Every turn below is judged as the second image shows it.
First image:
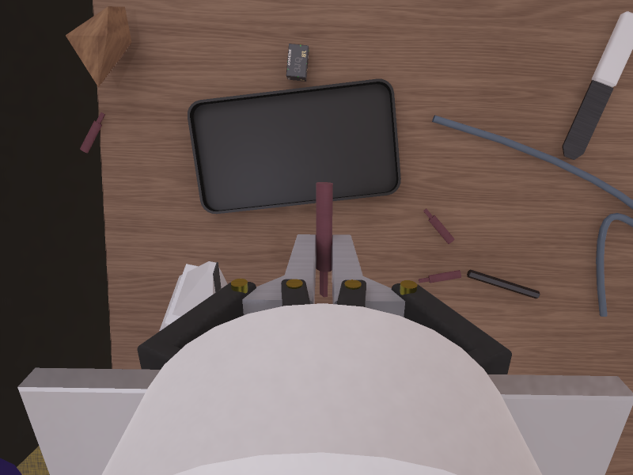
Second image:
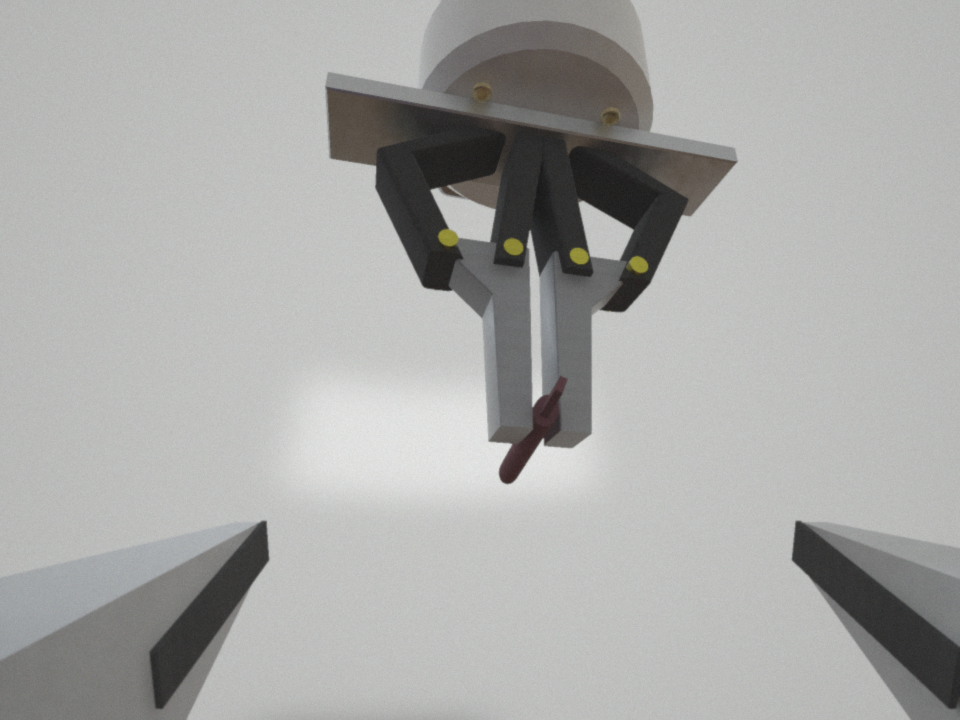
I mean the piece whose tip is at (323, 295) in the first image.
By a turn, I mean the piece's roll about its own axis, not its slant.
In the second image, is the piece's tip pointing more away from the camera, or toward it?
toward
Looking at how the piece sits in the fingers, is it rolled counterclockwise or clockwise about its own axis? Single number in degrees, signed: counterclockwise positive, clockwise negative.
-22.6
